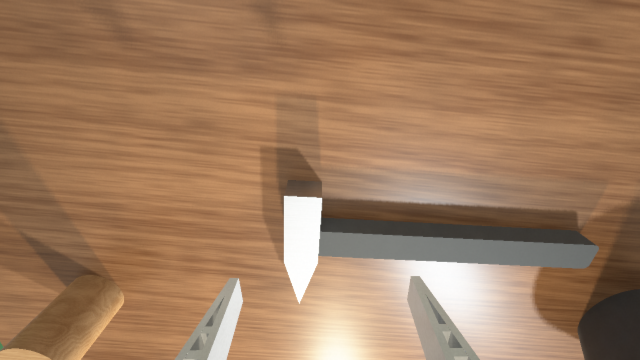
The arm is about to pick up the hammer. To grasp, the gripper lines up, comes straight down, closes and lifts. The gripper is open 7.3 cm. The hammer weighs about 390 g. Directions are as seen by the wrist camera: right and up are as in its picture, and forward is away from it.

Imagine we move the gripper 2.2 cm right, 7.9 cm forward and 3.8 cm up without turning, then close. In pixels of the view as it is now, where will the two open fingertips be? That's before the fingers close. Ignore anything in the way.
[302, 193] and [405, 192]

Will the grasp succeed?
No

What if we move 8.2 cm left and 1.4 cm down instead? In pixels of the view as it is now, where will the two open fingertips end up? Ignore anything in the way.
[52, 320] and [219, 319]

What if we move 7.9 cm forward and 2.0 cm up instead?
[271, 218] and [373, 216]

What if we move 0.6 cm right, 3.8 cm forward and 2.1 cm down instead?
[270, 300] and [398, 299]

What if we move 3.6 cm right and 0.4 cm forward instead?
[322, 286] and [486, 284]

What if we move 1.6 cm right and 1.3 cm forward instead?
[282, 279] and [434, 277]

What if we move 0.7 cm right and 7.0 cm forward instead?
[279, 250] and [386, 248]
